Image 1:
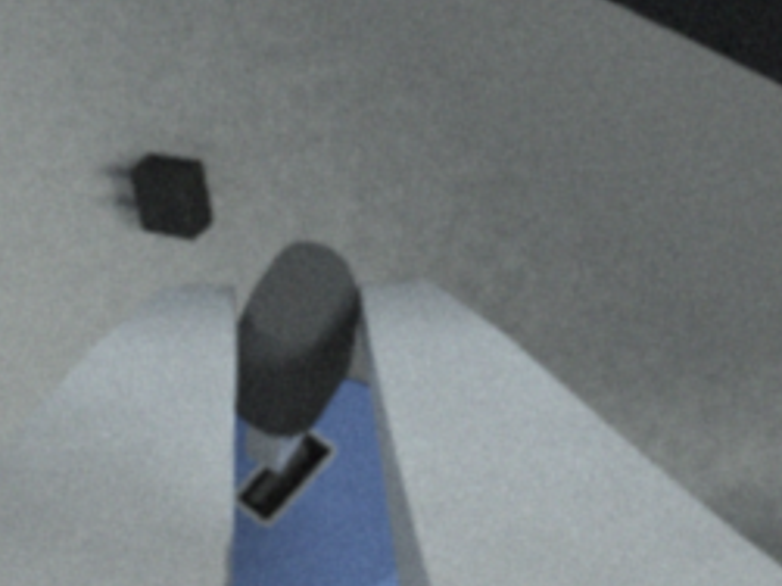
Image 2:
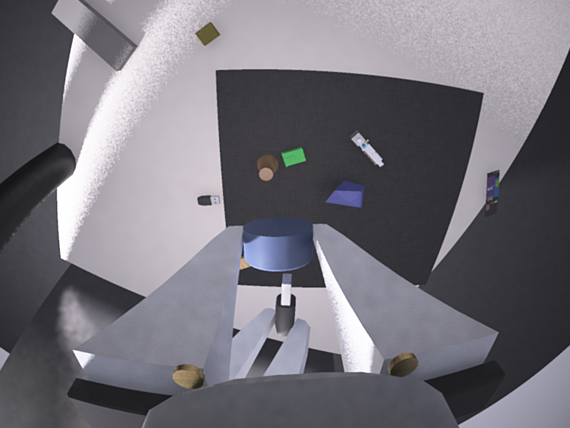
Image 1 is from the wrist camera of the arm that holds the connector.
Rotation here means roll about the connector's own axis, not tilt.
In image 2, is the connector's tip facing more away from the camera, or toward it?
toward
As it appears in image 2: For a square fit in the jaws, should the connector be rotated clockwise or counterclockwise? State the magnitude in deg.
clockwise, 31°
